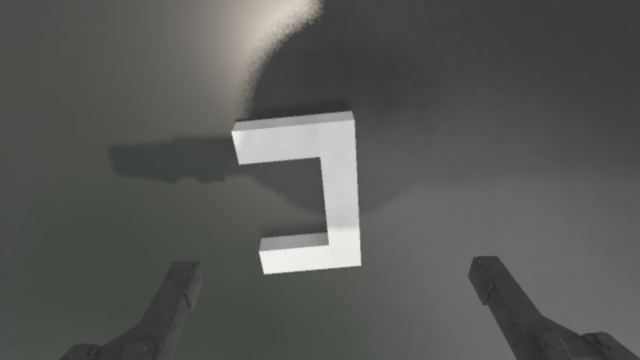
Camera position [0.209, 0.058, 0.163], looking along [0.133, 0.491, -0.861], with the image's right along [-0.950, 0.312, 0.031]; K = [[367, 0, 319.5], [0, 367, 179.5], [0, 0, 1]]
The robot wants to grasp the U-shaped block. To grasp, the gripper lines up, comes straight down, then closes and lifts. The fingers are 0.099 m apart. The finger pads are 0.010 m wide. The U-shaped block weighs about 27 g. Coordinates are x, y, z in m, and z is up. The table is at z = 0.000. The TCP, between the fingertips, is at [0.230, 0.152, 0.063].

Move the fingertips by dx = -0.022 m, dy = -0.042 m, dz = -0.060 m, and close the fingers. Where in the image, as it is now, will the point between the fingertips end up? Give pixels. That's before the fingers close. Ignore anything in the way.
[348, 94]

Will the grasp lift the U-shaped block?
No.

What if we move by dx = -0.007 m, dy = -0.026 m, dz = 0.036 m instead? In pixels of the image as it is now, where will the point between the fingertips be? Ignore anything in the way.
[343, 291]
